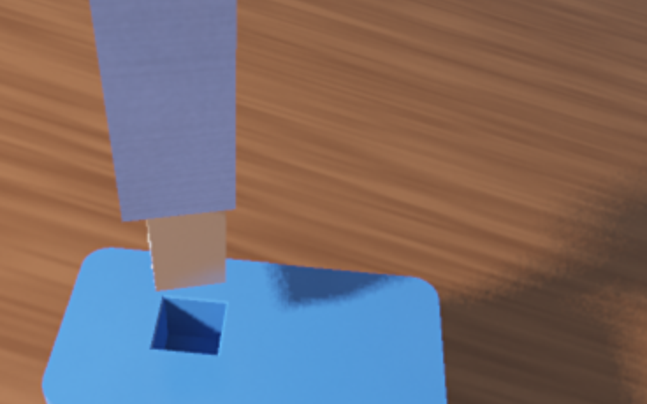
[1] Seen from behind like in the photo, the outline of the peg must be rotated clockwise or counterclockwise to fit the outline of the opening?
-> clockwise
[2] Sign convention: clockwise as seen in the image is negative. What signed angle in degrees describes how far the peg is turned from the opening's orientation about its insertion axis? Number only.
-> 16.7
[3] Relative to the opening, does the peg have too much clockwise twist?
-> No.
